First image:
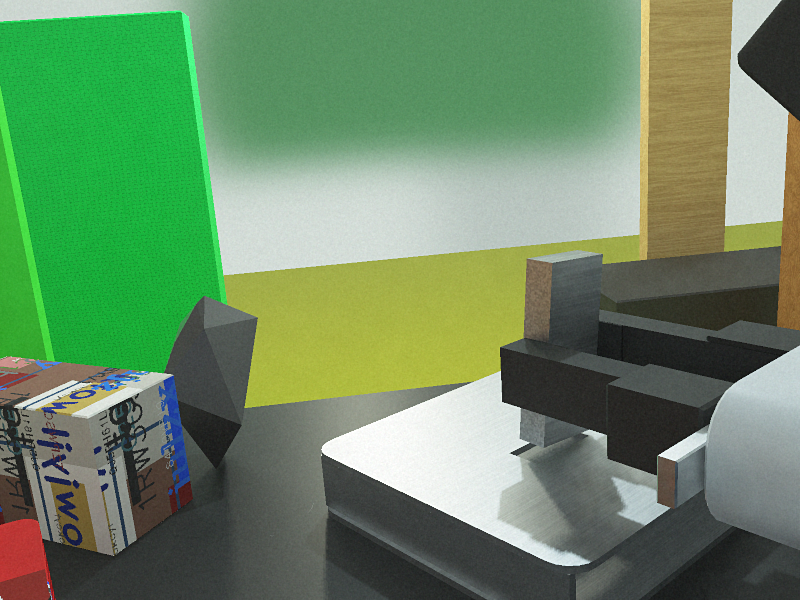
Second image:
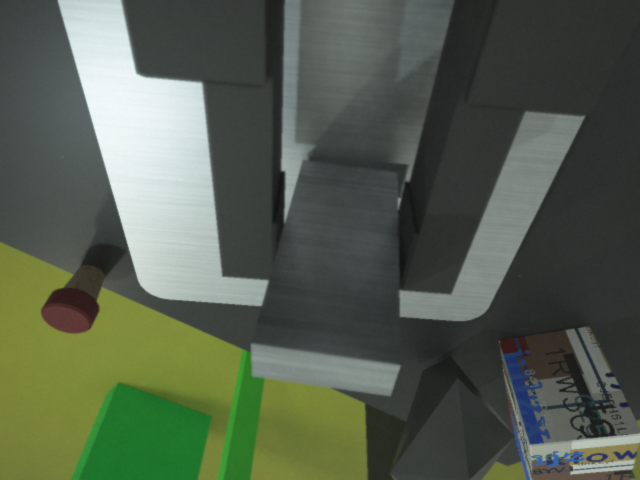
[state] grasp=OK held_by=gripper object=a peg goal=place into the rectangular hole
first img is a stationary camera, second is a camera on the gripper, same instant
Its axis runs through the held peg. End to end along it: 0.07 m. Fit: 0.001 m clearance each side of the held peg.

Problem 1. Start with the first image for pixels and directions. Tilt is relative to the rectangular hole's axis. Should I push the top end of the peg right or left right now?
Left

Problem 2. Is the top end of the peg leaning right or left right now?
Right

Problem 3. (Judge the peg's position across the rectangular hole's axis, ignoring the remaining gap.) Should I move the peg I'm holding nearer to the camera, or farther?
I should move it nearer.

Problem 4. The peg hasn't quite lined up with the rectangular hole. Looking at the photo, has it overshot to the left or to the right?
It has overshot to the right.

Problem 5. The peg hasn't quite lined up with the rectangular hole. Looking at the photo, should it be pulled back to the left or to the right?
It should be pulled back to the left.

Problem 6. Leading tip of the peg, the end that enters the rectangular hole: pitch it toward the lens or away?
Away

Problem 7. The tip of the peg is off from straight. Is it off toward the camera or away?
toward

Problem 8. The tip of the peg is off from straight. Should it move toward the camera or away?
away
